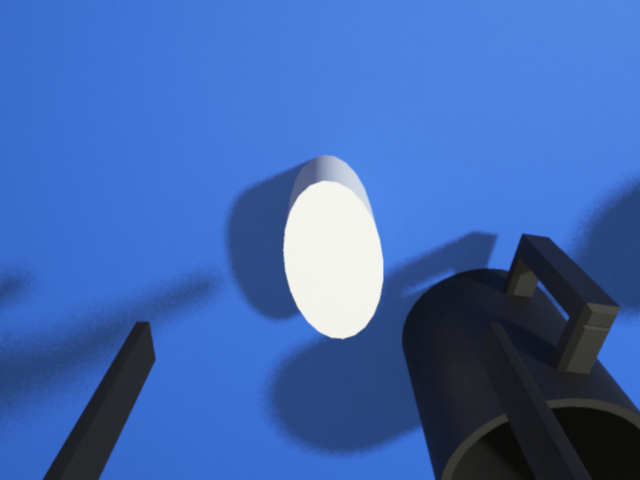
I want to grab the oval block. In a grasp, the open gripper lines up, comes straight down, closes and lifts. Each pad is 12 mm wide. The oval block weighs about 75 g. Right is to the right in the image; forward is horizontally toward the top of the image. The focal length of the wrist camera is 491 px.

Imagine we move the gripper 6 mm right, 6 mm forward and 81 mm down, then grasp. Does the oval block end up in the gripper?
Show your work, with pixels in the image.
Open fingertips: [230, 203] and [438, 204]
Their height above the table: 32 mm
Way in: clear.
The fingers overlap it by 5 mm from their tips.
Width at the pads: 32 mm
Once gripped, the pads press on it about 25° from head-on.
Weight: about 75 g
Center of mass: [332, 245], 25 mm horizontally from the middle of where it's gripped
The pads can hold that.
Answer: Yes.

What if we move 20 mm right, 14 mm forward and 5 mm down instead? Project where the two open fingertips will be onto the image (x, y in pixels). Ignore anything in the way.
[231, 280] and [563, 281]

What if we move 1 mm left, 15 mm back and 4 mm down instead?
[161, 377] and [464, 378]

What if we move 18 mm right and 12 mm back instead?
[230, 379] and [545, 380]

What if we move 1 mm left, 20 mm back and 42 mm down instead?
[196, 312] and [434, 313]
